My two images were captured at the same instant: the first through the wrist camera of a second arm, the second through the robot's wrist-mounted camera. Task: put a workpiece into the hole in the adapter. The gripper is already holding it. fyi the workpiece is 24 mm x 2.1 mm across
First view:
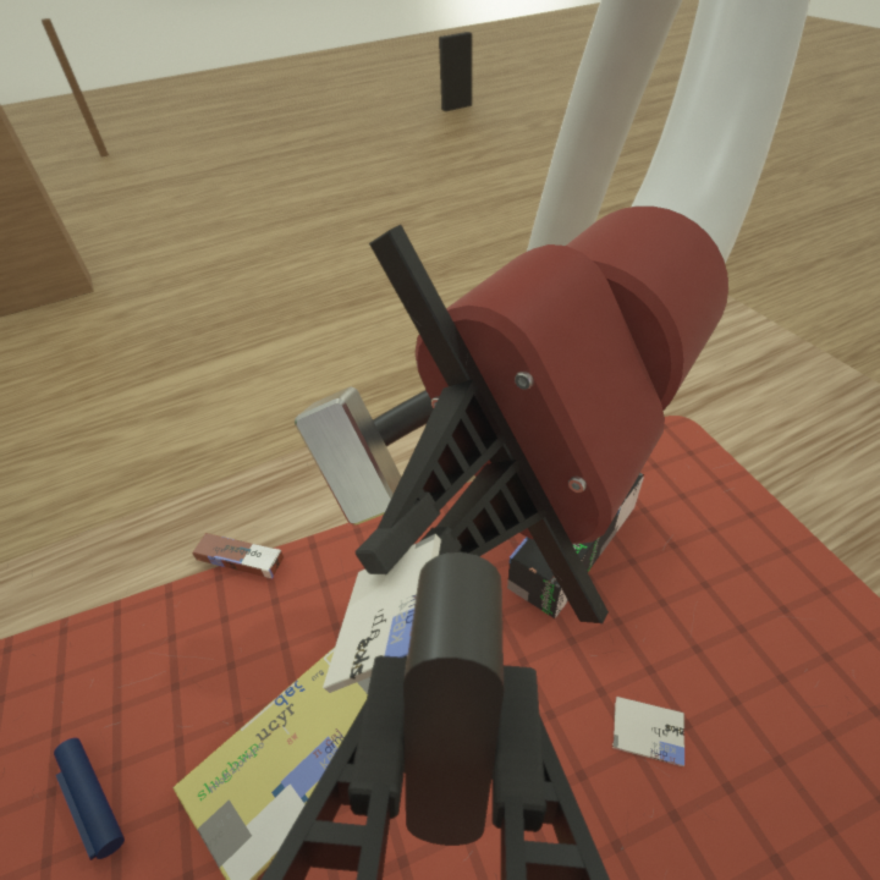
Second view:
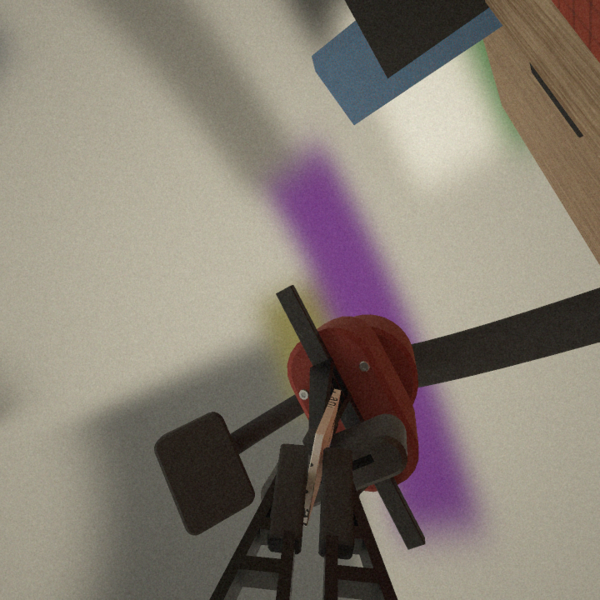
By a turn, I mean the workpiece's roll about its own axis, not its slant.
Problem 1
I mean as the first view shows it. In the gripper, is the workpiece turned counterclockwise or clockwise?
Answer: counterclockwise
